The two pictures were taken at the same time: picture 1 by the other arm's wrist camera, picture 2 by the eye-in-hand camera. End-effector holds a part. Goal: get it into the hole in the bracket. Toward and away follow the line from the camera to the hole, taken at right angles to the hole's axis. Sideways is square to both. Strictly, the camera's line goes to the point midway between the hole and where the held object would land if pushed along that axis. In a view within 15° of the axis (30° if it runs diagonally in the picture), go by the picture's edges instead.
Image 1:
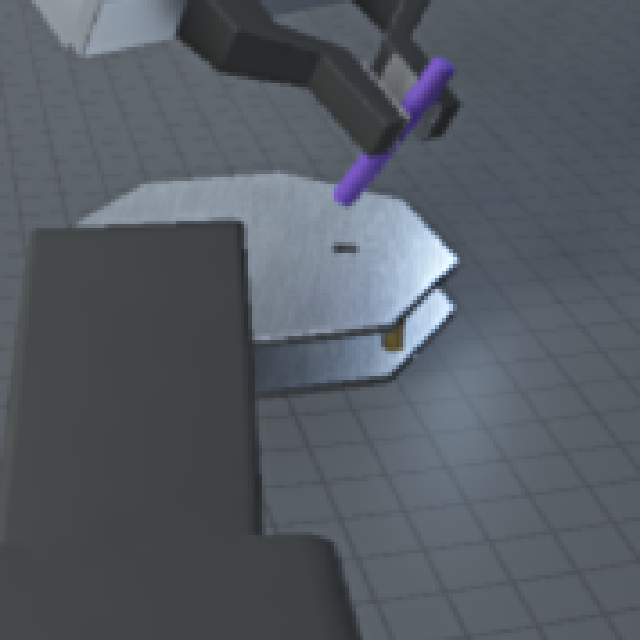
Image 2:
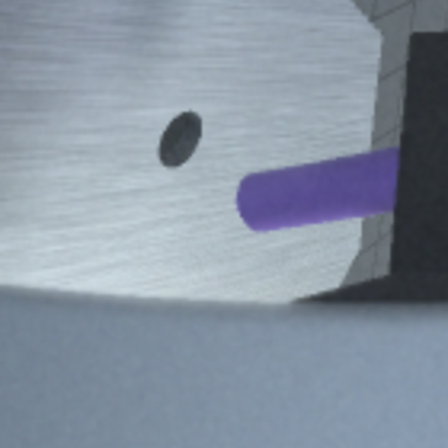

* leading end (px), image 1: [340, 201]
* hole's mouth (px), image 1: [345, 249]
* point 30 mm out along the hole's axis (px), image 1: [350, 127]
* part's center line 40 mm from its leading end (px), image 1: [443, 66]
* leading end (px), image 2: [248, 204]
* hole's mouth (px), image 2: [180, 139]
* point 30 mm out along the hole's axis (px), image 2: [430, 272]
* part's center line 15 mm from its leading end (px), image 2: [383, 181]
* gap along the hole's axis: 11 mm
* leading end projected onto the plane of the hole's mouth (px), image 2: [165, 155]
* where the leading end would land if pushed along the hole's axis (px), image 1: [338, 245]
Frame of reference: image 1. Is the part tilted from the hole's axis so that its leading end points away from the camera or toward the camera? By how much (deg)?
away, 1.8°
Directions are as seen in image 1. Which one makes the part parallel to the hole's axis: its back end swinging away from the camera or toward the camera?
away
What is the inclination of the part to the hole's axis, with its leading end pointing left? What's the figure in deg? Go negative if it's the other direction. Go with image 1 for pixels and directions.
33.0
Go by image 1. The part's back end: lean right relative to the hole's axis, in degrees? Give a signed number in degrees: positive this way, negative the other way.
33.0
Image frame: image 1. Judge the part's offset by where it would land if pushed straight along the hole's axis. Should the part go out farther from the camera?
No
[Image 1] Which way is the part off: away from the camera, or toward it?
away
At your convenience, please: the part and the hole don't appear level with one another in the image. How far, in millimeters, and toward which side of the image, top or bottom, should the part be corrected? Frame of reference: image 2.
Toward the top, 2 mm
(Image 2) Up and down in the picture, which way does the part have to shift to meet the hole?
Up
